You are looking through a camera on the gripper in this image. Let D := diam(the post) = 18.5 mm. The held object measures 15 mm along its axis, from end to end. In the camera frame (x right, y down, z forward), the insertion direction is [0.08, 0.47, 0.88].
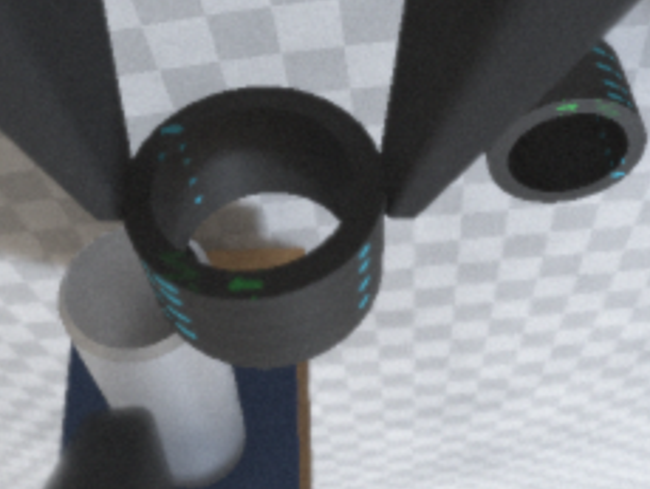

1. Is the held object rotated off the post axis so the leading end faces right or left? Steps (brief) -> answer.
Leading end at [267, 263]
10 mm back along its center line: [257, 213]
If it were straight, that would be at [263, 212]
The difference has a component of 5.7 px left
At about 9.83 px/mm, that's 5.7 / 9.83 = 0.6 mm
Its rear end leans asin(0.6 / 10) = 3° that way, so its leading end points right
=> Right
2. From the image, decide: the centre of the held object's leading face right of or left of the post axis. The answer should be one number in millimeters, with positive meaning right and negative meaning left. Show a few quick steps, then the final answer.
Leading end at [267, 263], post at [133, 285]
Gap along the axis ≈ 0.9 mm
Pushed straight on, it lands at [268, 268]
Its miss has a component of 135.5 px right
Scale that way ≈ 8.85 px/mm
Offset = 135.5 / 8.85 = 15.3 mm
=> 15.3
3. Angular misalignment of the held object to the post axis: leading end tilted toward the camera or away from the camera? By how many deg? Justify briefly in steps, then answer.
Leading end at [267, 263]
10 mm back along its center line: [257, 213]
If it were straight, that would be at [263, 212]
The difference has a component of 1.0 px away from the camera
At about 8.12 px/mm, that's 1.0 / 8.12 = 0.1 mm
Its rear end leans asin(0.1 / 10) = 1° that way, so its leading end points toward the camera
=> 1° toward
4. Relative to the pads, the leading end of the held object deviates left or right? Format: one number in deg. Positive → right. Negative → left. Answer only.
6
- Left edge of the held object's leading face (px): [156, 293]
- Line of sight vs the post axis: 32°
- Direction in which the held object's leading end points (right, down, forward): [0.14, 0.46, 0.88]
